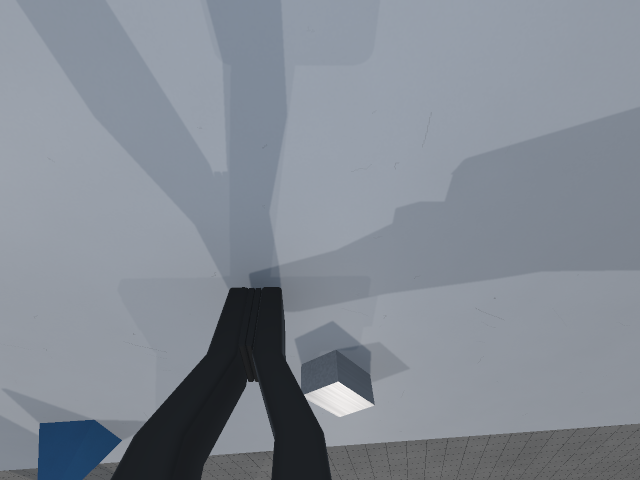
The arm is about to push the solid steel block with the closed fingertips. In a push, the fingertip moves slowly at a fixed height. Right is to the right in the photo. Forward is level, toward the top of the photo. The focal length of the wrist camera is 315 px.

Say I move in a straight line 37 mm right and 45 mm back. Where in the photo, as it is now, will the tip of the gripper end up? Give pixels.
(347, 365)

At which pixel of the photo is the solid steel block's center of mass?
(337, 384)

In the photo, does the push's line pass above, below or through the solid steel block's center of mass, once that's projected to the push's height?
Above it

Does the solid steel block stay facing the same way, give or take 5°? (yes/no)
no

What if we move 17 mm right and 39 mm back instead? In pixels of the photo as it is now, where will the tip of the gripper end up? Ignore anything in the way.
(306, 359)

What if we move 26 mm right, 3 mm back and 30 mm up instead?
(330, 386)

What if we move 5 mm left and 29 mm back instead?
(254, 349)
